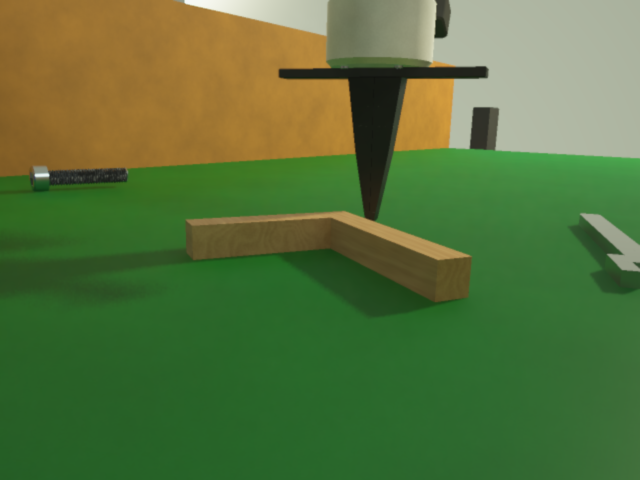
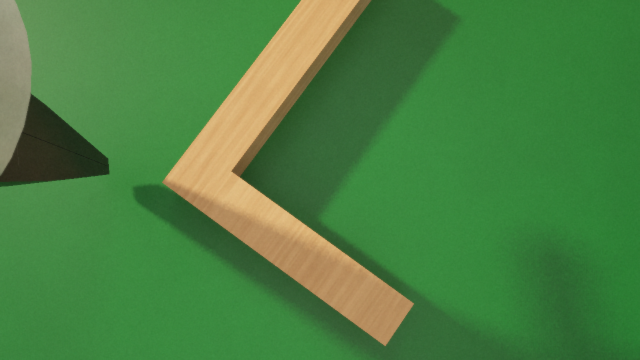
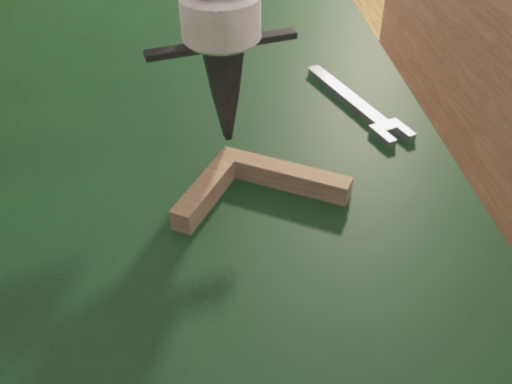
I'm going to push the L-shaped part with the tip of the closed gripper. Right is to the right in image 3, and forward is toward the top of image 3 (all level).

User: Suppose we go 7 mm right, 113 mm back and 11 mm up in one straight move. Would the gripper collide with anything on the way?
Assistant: Yes
